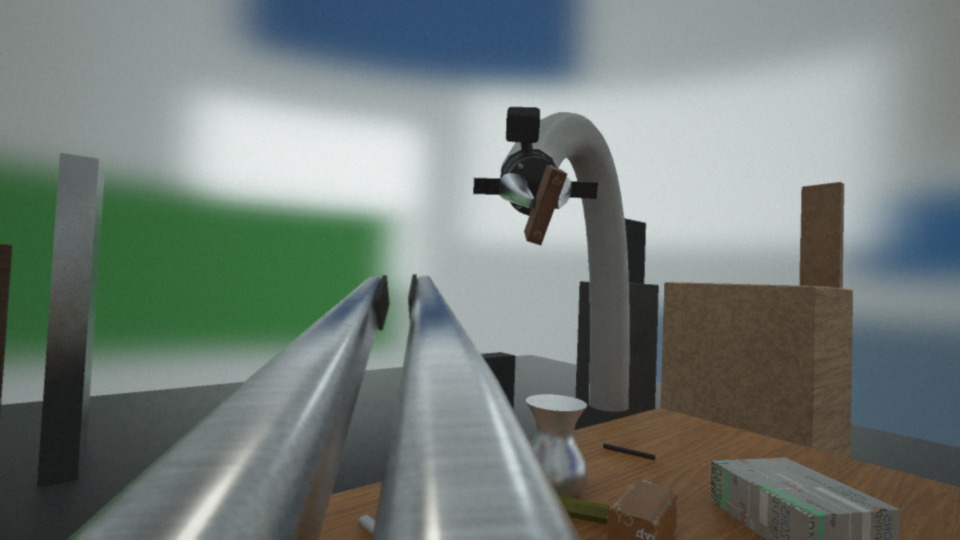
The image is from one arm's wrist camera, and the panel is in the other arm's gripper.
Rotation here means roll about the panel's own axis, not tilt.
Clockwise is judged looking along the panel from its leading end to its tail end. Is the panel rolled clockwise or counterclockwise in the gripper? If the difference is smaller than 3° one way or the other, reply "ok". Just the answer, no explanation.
Clockwise
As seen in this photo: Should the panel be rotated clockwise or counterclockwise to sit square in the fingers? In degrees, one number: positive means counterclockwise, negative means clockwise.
15.4
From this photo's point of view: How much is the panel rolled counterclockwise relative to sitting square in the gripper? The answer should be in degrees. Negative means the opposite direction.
-15.4
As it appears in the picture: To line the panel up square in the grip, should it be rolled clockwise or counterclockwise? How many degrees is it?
15.4° counterclockwise
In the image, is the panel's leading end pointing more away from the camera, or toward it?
Toward
